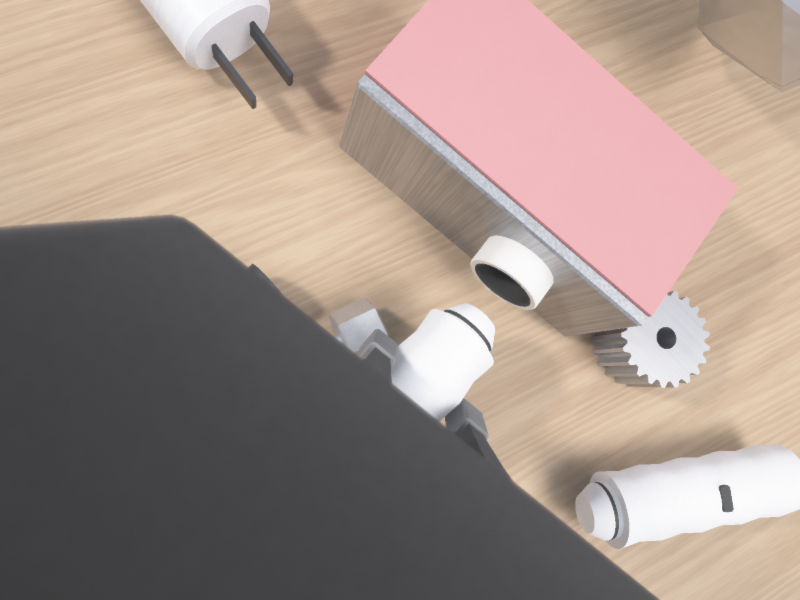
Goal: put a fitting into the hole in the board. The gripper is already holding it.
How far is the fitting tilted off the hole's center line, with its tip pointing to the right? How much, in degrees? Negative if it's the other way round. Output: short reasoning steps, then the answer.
Tip at [478, 317]
20 mm back along its center line: [430, 372]
If it were straight, that would be at [434, 376]
The difference has a component of 6.0 px to the left
At about 3.84 px/mm, that's 6.0 / 3.84 = 1.6 mm
Its back end leans asin(1.6 / 20) = 5° that way, so its tip points to the right
Answer: 5
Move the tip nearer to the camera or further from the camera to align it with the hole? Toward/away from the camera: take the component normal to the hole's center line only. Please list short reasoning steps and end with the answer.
Tip at [478, 317], hole at [502, 285]
Gap along the axis ≈ 11.9 mm
Pushed straight in, it lands at [504, 284]
Its miss has a component of 2.1 px nearer to the camera
Scale that way ≈ 1.23 px/mm
Offset = 2.1 / 1.23 = 1.7 mm
Answer: Further
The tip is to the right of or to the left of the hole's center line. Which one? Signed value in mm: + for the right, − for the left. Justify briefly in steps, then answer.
Tip at [478, 317], hole at [502, 285]
Gap along the axis ≈ 11.9 mm
Pushed straight in, it lands at [504, 284]
Its miss has a component of 0.9 px to the right
Scale that way ≈ 3.66 px/mm
Offset = 0.9 / 3.66 = 0.2 mm
Answer: 0.2
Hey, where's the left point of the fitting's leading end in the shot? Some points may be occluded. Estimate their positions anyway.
[463, 304]
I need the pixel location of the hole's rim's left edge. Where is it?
[477, 267]
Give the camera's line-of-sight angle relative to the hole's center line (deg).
70
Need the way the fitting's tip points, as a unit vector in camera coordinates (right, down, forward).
[0.66, -0.71, 0.25]
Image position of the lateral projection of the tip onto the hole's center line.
[477, 318]
